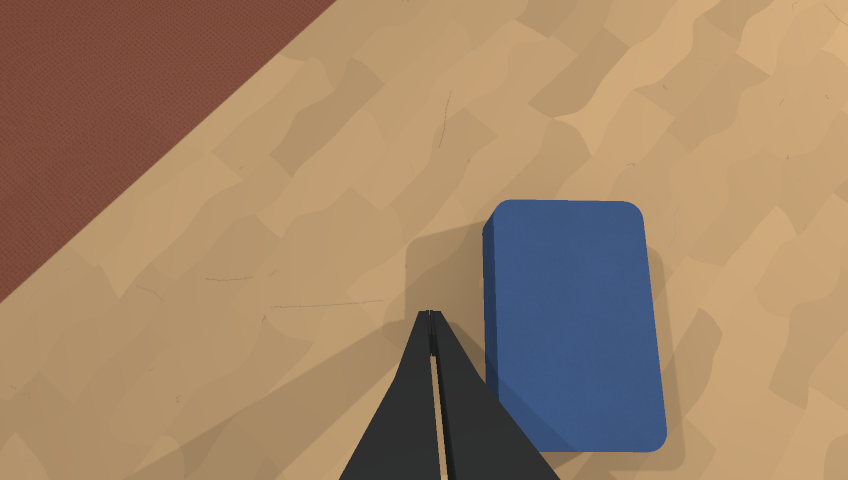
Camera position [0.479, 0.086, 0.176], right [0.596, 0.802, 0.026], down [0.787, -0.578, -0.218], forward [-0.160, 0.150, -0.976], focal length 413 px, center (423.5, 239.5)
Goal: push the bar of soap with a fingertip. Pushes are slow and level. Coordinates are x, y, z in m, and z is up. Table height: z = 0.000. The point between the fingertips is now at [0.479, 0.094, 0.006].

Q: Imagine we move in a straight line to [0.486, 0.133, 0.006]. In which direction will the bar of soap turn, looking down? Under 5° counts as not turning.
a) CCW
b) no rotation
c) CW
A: c
